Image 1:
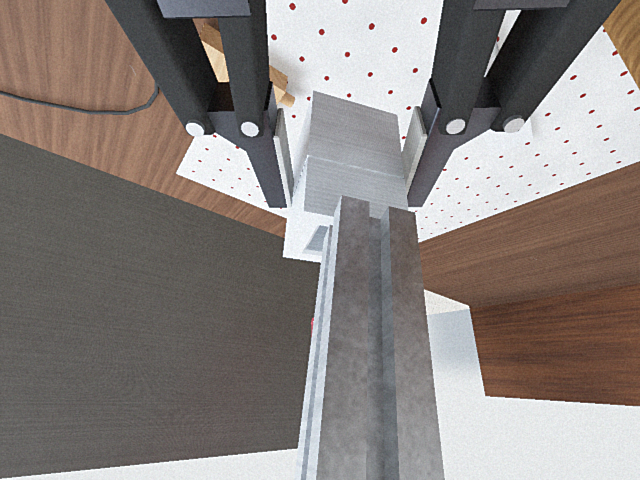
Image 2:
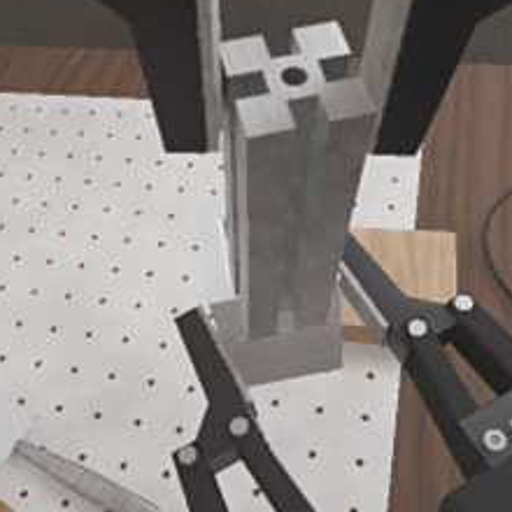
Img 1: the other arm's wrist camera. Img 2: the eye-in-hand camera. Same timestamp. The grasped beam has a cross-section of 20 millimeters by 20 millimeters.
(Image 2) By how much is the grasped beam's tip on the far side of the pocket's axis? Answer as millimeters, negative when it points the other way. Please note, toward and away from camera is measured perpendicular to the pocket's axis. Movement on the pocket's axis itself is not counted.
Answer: -22.3
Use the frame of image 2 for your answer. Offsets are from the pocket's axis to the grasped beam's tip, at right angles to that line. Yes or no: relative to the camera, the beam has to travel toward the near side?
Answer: No
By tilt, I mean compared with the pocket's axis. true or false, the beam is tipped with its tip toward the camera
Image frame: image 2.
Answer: false
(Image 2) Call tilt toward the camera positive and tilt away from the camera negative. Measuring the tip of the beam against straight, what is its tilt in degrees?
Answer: -7°
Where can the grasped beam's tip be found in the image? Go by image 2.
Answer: (276, 296)
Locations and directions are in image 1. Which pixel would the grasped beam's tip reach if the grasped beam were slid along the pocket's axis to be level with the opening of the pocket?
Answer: (365, 214)
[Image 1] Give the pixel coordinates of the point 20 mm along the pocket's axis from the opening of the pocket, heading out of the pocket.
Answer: (339, 300)
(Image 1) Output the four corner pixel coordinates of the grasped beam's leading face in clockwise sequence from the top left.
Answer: (341, 194), (415, 212), (385, 251), (324, 238)
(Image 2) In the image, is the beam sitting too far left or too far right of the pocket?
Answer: Right
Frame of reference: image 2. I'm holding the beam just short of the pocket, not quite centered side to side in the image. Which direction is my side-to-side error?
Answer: Rightward.
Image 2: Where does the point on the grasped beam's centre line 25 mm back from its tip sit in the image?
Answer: (280, 247)
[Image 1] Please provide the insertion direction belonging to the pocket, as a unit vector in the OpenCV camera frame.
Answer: [0.04, -0.89, 0.45]
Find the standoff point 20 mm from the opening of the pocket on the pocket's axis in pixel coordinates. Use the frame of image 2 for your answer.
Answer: (253, 192)
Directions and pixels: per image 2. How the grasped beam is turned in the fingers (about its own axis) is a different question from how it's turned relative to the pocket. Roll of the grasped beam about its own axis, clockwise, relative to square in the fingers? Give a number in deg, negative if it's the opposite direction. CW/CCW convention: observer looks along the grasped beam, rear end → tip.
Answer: -15
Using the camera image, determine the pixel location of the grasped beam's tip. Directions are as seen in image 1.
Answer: (365, 226)
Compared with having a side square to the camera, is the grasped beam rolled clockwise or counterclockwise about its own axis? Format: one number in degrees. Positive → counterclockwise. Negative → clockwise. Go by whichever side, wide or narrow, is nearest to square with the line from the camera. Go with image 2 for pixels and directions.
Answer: 19
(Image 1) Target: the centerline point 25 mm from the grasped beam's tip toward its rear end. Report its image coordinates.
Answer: (364, 309)
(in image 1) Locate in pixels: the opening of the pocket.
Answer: (340, 245)
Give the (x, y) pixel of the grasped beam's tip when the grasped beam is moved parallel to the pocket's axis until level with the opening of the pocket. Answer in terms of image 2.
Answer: (277, 305)
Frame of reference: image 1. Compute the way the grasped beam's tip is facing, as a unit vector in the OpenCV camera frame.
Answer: [0.11, -0.81, 0.58]
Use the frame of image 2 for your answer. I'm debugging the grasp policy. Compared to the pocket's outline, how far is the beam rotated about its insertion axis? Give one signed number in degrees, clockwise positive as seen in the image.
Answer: -4°
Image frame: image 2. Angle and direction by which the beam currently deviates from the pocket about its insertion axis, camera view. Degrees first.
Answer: 4° counterclockwise
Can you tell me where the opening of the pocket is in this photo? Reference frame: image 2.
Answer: (262, 238)
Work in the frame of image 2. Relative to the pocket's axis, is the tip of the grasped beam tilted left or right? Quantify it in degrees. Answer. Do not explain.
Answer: Left, 6 degrees
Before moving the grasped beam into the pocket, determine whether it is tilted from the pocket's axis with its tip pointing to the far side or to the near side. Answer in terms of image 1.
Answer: Far side
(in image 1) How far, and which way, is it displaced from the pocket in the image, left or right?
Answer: 8.2 mm right
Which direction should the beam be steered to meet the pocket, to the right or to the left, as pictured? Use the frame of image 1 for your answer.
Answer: It should be steered to the left.
